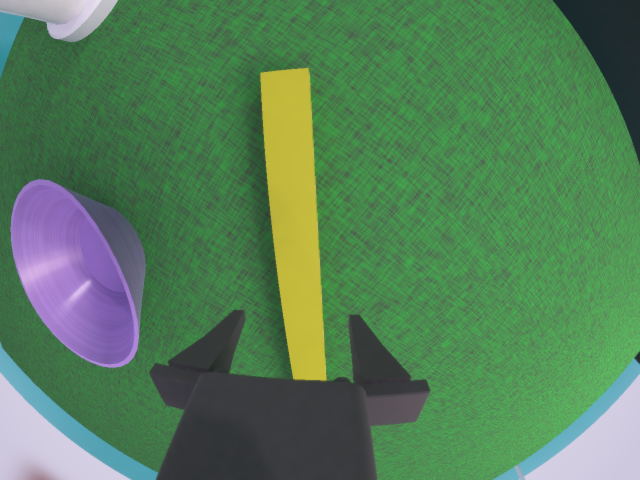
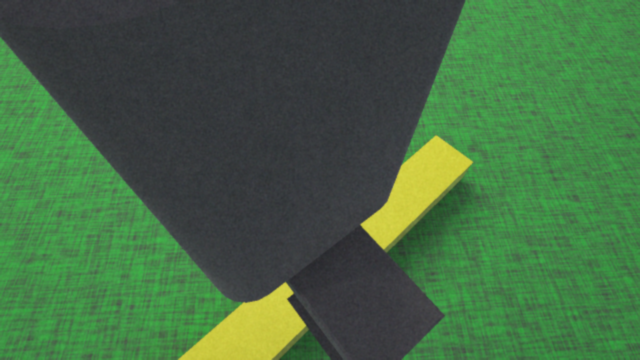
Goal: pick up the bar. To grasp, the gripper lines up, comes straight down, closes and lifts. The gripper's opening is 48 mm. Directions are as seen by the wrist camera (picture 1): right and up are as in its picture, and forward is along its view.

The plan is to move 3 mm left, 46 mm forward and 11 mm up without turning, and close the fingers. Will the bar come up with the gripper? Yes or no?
No

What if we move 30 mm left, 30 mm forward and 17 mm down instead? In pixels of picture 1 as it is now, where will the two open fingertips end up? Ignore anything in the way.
[212, 325] and [290, 331]

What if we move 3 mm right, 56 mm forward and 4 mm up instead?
[272, 286] and [344, 288]
